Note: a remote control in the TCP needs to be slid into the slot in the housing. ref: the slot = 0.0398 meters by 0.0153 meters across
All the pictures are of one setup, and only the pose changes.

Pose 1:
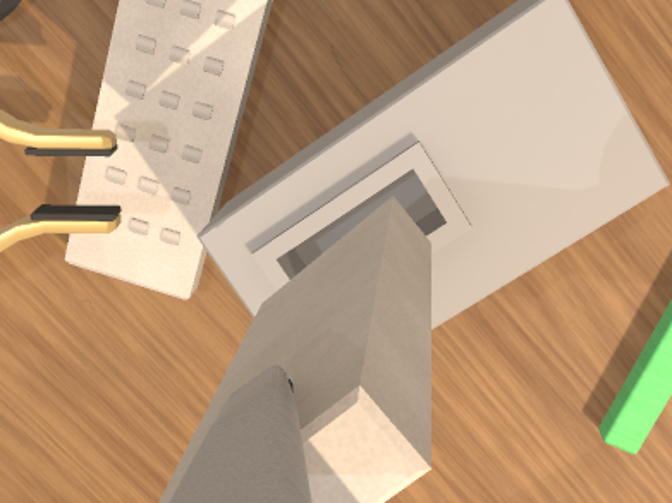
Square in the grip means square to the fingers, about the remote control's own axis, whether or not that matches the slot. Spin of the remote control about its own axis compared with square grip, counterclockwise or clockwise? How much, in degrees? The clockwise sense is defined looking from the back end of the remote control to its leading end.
5° counterclockwise

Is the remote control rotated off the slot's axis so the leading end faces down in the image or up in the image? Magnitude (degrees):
1° up

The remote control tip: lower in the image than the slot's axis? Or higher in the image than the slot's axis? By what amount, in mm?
1 mm lower

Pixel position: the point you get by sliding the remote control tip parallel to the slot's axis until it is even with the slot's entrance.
(351, 247)

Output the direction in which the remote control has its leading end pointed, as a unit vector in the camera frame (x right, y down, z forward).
[0.11, -0.40, 0.91]

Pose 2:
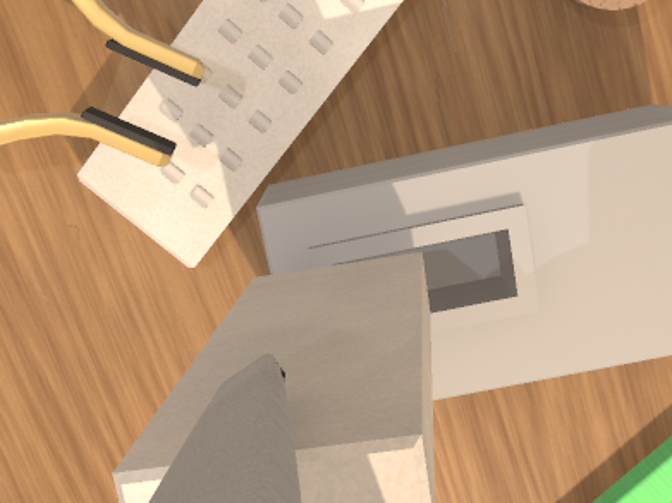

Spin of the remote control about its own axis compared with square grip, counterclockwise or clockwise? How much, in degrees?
26° clockwise

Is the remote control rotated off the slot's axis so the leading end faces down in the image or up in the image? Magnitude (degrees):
1° up

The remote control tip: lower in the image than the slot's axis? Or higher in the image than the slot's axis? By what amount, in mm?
2 mm lower

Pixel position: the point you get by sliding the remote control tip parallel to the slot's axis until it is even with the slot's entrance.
(341, 290)

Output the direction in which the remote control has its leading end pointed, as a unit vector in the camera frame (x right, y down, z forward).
[0.10, -0.35, 0.93]

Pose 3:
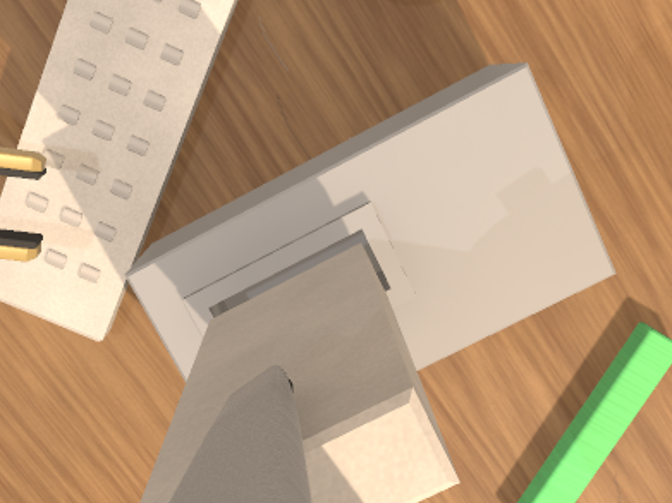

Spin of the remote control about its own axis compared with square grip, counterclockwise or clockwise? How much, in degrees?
8° clockwise

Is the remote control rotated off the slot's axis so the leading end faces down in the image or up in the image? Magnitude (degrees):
0°

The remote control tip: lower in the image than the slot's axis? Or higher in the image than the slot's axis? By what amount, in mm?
0 mm

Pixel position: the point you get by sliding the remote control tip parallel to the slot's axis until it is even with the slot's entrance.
(298, 299)

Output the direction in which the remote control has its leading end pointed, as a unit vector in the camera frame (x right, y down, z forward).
[0.00, -0.32, 0.95]

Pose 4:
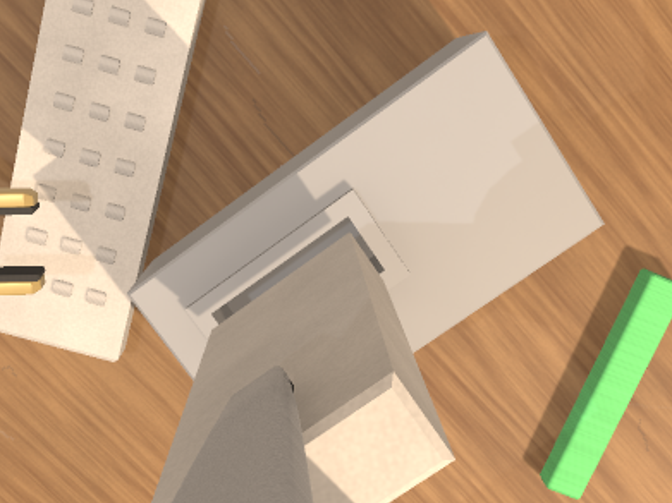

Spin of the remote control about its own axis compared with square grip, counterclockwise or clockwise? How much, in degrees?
0°

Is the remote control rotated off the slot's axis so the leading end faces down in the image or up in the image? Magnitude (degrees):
0°

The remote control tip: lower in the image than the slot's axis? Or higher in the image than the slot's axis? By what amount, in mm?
0 mm

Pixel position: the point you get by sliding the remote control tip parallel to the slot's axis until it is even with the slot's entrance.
(297, 292)

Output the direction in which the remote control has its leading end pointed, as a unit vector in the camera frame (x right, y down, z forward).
[0.00, -0.33, 0.95]

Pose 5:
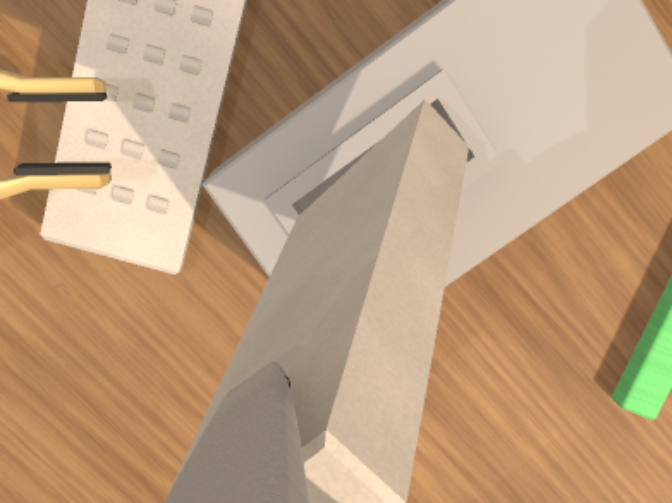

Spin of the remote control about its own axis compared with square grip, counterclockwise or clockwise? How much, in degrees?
8° counterclockwise

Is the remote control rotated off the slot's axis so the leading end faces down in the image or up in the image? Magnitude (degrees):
17° up

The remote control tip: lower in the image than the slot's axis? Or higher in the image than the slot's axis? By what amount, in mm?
1 mm higher

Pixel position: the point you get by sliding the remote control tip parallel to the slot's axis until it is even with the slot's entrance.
(374, 175)

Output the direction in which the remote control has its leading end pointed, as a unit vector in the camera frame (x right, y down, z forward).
[0.18, -0.57, 0.80]

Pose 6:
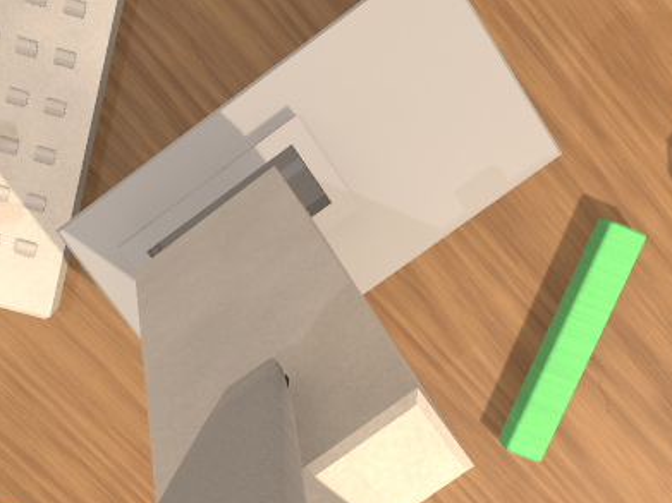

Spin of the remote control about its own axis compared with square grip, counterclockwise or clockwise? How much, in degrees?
1° counterclockwise

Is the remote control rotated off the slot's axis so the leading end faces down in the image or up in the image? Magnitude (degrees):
9° up

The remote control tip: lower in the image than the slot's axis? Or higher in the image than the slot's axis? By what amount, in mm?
3 mm lower

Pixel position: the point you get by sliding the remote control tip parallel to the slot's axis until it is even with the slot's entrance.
(222, 239)

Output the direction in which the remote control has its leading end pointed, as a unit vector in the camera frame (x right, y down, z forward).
[-0.16, -0.45, 0.88]

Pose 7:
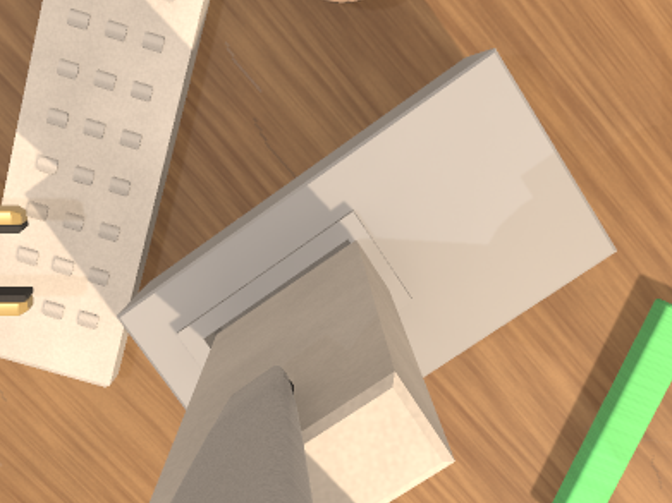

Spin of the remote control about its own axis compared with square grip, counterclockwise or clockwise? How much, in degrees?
1° clockwise

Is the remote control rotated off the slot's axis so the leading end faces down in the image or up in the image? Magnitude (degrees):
1° up

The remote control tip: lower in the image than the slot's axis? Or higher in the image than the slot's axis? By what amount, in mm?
2 mm higher

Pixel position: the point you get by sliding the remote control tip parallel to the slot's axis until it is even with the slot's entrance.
(302, 310)

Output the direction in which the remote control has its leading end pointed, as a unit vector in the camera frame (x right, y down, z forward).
[0.01, -0.31, 0.95]

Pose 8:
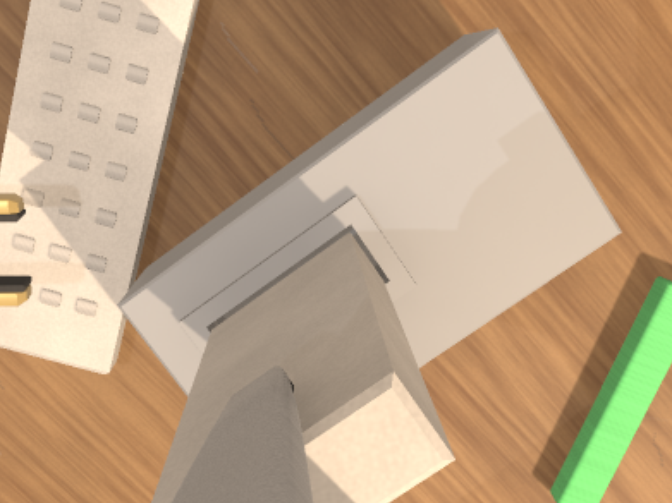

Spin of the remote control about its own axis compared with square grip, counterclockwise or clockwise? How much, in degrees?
0°

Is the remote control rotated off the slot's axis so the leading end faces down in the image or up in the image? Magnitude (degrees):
0°

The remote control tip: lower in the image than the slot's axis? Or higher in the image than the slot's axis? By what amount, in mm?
0 mm

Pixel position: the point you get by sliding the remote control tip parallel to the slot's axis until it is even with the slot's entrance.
(297, 304)

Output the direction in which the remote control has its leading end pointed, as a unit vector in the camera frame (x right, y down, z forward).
[0.00, -0.33, 0.95]
